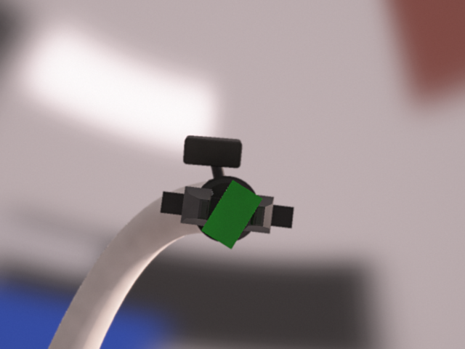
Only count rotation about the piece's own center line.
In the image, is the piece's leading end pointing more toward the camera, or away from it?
Toward

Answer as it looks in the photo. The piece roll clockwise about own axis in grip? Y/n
Yes

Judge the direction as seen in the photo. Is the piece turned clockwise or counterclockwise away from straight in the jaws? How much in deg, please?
Clockwise, 25 degrees

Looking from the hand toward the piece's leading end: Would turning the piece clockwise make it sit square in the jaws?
Yes
